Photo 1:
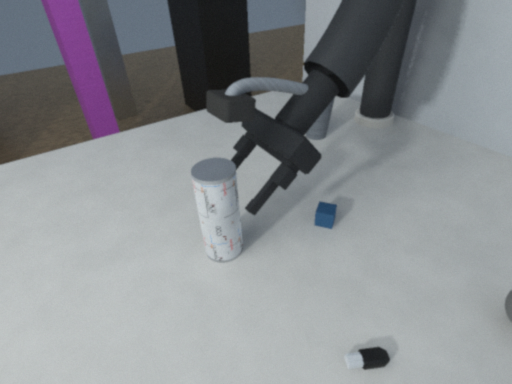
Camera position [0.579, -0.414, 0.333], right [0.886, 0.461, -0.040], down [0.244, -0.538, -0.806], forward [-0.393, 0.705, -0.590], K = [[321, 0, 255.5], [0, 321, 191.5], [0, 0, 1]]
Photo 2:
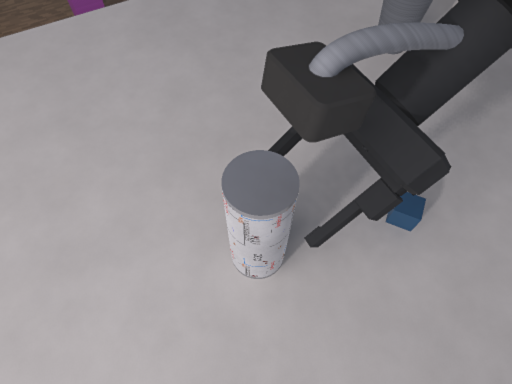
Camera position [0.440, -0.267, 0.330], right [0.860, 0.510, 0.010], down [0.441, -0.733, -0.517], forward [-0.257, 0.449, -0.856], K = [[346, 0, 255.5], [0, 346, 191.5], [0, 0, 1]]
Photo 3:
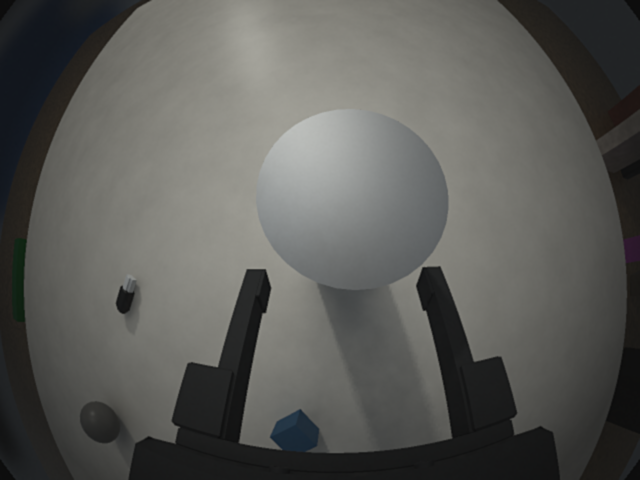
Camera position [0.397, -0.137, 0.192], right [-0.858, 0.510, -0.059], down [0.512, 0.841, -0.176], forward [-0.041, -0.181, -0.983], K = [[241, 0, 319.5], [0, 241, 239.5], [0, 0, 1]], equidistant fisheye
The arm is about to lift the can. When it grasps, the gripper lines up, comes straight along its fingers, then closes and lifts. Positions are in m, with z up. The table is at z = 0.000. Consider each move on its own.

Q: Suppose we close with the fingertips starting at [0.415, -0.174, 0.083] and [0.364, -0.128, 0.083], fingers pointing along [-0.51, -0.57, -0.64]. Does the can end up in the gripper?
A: Yes.

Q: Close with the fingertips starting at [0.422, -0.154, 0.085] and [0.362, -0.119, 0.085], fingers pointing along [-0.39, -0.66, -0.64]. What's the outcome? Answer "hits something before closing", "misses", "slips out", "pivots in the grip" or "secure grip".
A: slips out

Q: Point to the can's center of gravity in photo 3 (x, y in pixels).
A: [344, 235]
